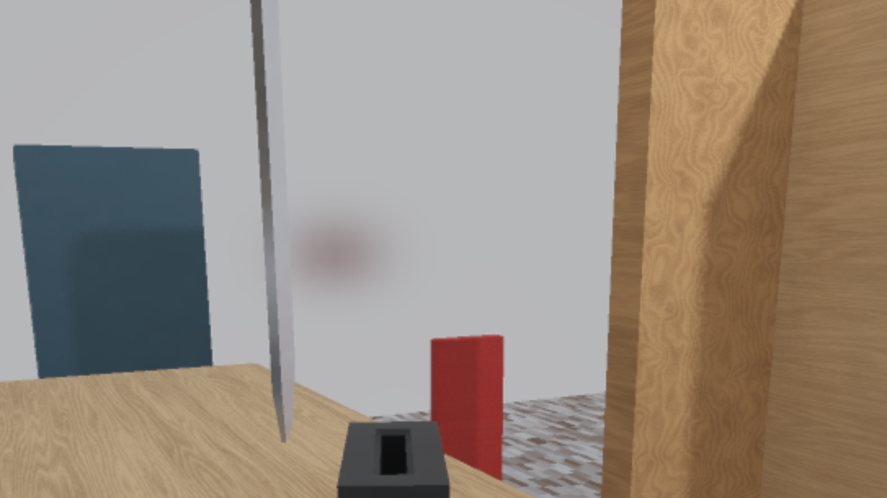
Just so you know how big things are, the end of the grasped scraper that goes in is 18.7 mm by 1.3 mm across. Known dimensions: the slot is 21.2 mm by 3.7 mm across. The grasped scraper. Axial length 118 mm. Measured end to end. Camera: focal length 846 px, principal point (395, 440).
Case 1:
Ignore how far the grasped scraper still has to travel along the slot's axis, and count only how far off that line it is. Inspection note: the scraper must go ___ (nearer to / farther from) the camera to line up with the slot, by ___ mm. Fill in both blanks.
Nearer to, 3 mm
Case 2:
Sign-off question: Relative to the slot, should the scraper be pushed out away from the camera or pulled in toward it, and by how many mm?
In toward the camera, 3 mm
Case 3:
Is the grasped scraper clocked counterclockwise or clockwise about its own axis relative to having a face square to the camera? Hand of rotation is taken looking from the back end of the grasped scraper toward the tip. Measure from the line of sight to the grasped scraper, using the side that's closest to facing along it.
clockwise
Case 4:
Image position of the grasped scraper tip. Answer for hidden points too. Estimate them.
(287, 432)
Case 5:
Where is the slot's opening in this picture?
(393, 449)
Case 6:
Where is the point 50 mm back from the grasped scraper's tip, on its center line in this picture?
(267, 44)
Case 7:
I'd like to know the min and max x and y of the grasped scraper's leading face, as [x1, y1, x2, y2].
[281, 423, 292, 442]
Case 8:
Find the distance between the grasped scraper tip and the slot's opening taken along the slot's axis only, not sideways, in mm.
2 mm
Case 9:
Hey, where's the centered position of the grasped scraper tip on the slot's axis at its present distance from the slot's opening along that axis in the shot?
(393, 435)
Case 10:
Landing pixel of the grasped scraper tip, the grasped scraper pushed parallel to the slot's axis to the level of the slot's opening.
(288, 446)
